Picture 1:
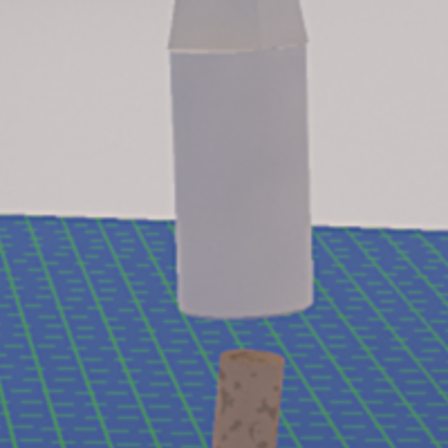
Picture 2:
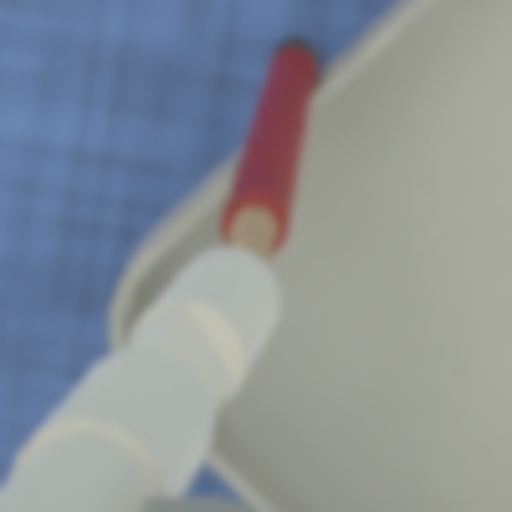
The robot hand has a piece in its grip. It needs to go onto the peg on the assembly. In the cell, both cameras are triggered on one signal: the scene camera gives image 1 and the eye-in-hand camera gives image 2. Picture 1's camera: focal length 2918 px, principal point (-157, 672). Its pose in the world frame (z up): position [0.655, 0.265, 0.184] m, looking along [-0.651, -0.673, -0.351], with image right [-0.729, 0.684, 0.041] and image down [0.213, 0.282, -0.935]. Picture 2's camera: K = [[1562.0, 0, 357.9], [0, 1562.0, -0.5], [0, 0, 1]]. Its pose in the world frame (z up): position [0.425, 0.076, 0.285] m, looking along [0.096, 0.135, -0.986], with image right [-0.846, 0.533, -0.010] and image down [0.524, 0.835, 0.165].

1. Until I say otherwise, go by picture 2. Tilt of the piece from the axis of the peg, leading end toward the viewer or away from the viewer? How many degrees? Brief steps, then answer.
If it were straight, the piece would be seen about 21° from end-on
It's seen about 18° from end-on
Its back end leans 21 - 18 = 3° toward the viewer, so its leading end points away from the viewer
Answer: Away, 3°
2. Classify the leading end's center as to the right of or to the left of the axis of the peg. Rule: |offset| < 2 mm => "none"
none
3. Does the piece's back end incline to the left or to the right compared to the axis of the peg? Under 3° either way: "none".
Left
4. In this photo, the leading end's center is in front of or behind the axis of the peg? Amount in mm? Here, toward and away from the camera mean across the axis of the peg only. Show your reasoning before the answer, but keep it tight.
Picture 2: leading end at (228, 298), peg at (237, 295)
Picture 1: leading end at (245, 308), peg at (252, 357)
Let g be the gap along the axis, d the offset away from picture 2's camera, and s the offset to the right in picture 2
s ≈ -0.8 mm
In picture 2 it looks 0.5 mm out along the axis: 0.36 g + 0.93 d + 0.01 s = 0.5
In picture 1 it looks 4.0 mm out along the axis: 0.97 g - 0.24 d + 0.02 s = 4.0
Solving: g = 3.9 mm, d = -1.0 mm
Answer: In front, 1.0 mm
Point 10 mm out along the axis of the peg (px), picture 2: (229, 330)
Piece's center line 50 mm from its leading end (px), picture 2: (101, 478)
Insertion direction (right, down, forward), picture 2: [0.01, -0.17, 0.99]
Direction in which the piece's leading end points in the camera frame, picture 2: [0.10, -0.07, 0.99]
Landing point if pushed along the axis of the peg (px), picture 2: (232, 285)
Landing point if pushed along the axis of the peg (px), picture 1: (241, 354)
